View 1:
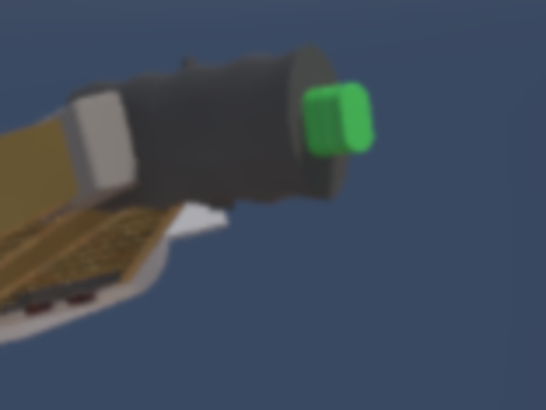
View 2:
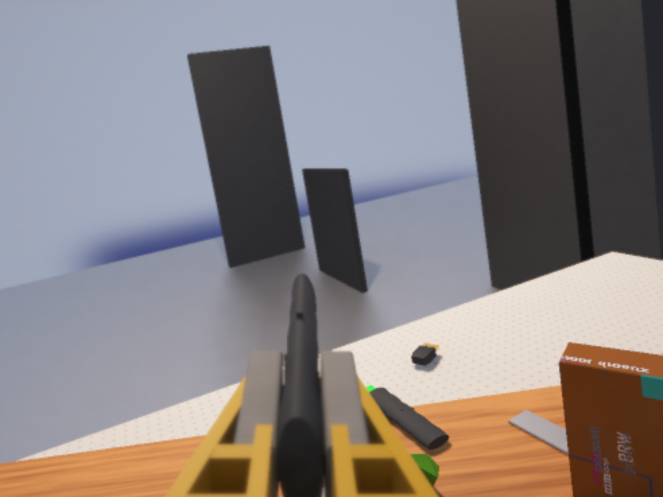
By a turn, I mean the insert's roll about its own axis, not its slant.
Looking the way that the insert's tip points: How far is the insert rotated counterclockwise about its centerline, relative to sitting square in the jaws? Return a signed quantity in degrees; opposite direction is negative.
4
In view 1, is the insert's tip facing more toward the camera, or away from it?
toward
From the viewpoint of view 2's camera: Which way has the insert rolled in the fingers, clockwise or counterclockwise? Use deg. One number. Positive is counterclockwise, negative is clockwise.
4
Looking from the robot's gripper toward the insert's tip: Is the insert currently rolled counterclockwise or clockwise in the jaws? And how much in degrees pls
counterclockwise, 4°
